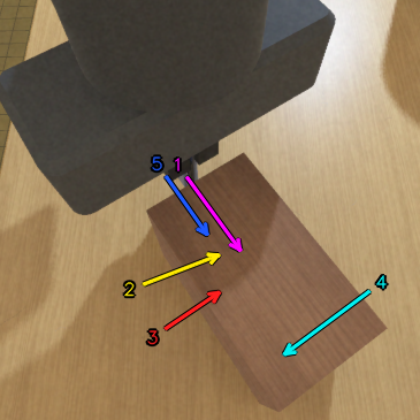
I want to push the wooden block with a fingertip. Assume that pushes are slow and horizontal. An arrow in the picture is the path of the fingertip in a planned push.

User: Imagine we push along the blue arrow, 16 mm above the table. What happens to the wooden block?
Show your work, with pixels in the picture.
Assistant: The push goes from (166, 177) to (206, 234).
In the picture, it goes mostly down.
The center of mass is at (252, 284). Projected to the push's height, it's at (249, 292).
The push's line passes through the center of mass.
Pushing down, through the center of mass, slides it with almost no turn.
Answer: It slides along with almost no turn.
